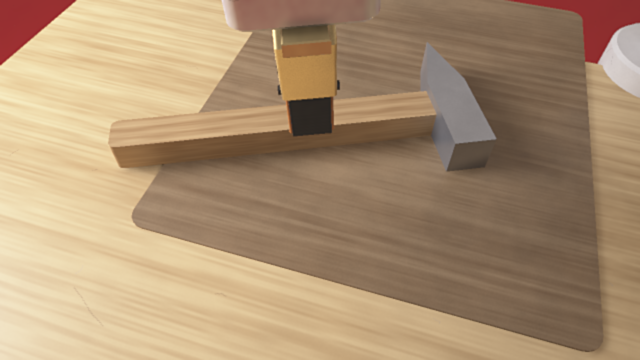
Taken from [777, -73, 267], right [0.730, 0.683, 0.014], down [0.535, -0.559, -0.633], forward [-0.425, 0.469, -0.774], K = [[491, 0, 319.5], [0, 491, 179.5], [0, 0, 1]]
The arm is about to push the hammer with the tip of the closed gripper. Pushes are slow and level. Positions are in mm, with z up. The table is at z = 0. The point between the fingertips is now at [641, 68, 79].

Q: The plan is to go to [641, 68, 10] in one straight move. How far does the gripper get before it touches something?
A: All the way
